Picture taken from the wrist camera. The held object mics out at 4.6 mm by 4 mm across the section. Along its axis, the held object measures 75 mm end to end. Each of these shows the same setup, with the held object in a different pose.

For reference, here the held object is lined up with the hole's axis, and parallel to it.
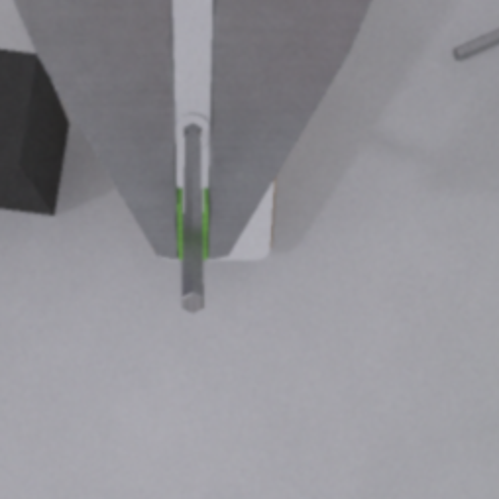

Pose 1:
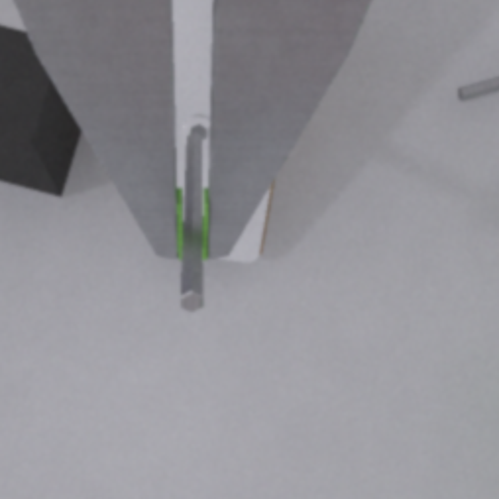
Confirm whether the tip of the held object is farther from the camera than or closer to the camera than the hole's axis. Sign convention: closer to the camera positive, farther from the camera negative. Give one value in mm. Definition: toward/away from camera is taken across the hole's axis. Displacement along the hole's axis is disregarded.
4
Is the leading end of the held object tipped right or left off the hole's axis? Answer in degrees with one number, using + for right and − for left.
-4
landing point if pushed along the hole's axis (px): [199, 117]

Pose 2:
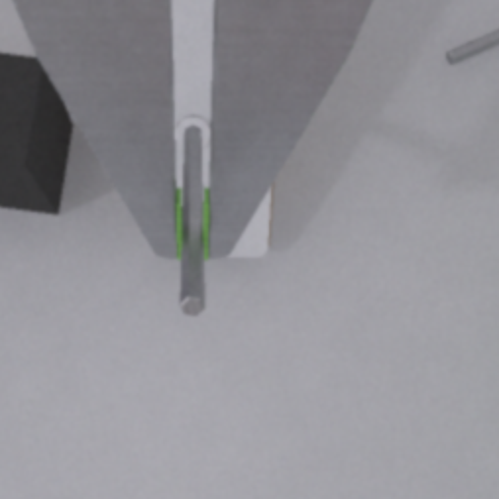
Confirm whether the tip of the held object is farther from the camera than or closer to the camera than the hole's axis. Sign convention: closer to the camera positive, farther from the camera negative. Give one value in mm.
4
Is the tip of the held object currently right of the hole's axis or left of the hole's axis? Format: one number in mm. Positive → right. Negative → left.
0
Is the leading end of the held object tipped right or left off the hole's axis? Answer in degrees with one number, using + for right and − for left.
0
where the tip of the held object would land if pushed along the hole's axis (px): [192, 118]
